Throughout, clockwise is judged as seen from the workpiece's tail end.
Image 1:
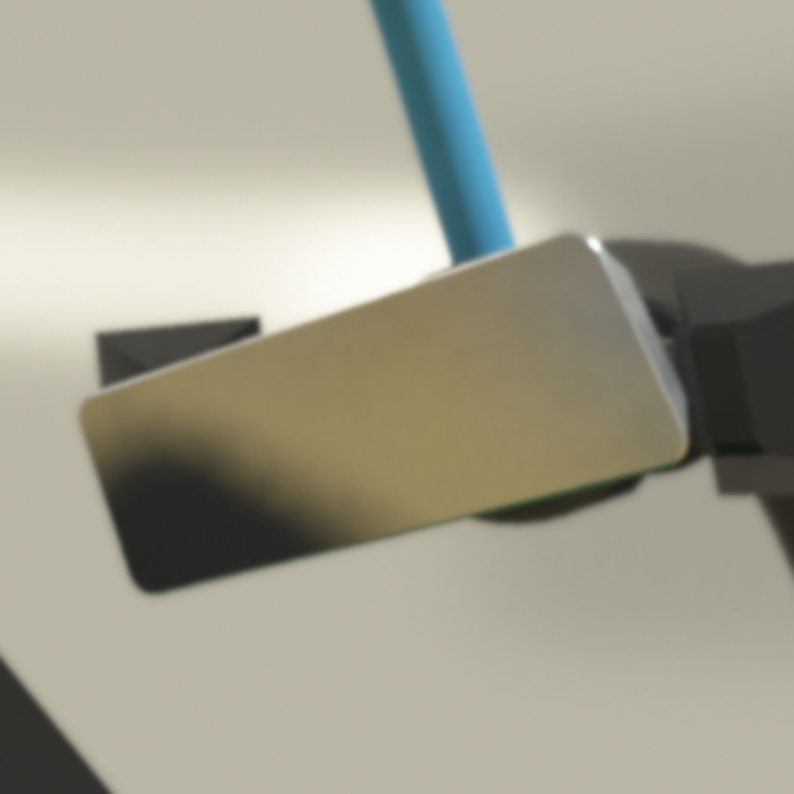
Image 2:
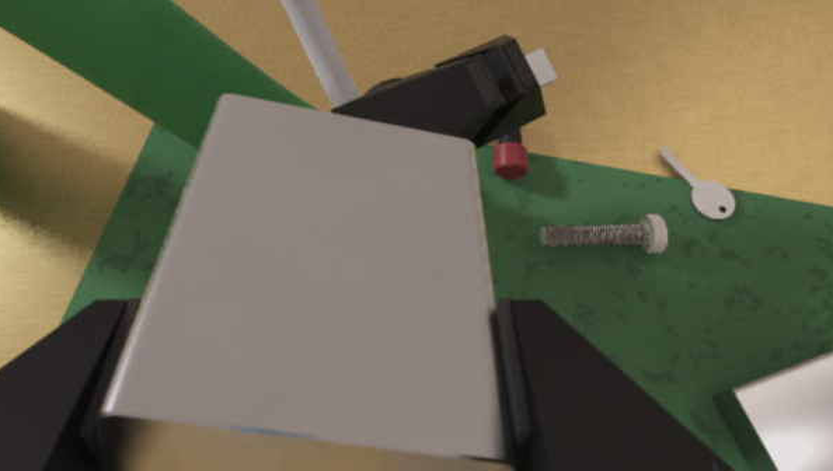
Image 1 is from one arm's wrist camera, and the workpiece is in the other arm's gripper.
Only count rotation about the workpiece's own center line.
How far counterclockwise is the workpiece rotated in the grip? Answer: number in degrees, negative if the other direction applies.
-13

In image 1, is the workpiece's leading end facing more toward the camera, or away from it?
Toward
